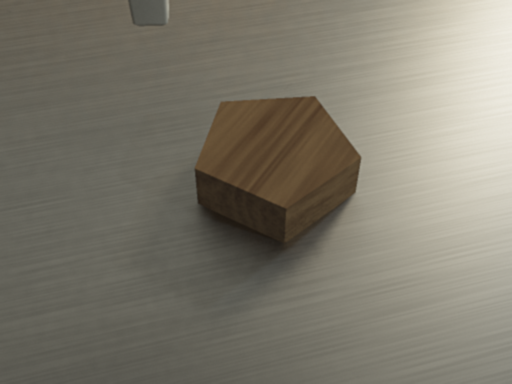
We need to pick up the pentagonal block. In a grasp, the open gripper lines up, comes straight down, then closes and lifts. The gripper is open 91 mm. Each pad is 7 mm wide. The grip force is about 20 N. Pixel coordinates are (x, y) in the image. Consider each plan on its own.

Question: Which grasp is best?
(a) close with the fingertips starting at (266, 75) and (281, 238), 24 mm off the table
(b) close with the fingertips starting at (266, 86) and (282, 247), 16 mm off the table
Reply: (b)
